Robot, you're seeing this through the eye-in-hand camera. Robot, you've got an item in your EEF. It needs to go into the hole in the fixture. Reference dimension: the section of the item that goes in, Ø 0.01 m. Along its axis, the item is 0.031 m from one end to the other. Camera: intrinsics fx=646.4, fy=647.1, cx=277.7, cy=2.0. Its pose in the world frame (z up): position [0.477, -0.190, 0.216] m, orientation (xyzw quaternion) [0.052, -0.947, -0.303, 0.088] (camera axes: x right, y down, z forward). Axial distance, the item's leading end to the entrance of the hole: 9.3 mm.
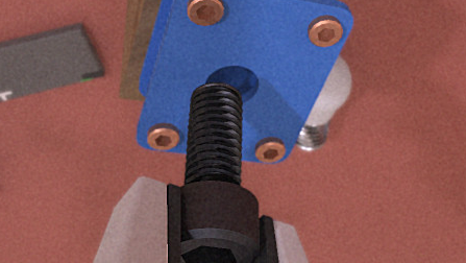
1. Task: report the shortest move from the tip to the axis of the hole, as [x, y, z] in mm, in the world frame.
[-4.3, 5.7, 0.0]
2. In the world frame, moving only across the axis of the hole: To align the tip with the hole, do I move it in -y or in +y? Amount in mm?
5.7 mm +y
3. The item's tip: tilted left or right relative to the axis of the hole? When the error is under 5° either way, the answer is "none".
right
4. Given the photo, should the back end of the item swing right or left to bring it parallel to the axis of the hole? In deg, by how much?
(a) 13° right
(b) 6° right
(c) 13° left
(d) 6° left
b
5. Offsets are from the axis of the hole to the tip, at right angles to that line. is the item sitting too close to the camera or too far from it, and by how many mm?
too close to the camera, 6.4 mm
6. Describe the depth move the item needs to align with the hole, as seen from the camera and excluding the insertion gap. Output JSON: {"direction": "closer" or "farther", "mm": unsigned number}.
{"direction": "farther", "mm": 6.4}
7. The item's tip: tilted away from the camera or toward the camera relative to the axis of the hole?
toward
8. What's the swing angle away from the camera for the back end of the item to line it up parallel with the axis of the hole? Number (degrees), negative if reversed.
-7
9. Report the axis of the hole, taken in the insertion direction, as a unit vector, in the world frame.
[0.00, 0.00, -1.00]
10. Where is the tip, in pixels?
(216, 97)
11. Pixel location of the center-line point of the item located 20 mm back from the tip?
(212, 193)
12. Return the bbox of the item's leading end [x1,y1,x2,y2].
[191, 81, 241, 112]
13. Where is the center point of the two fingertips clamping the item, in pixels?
(208, 215)
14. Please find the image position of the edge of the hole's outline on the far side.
(233, 105)
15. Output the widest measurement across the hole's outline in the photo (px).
54
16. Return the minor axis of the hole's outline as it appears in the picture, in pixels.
40
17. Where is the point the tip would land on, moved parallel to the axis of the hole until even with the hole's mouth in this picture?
(213, 64)
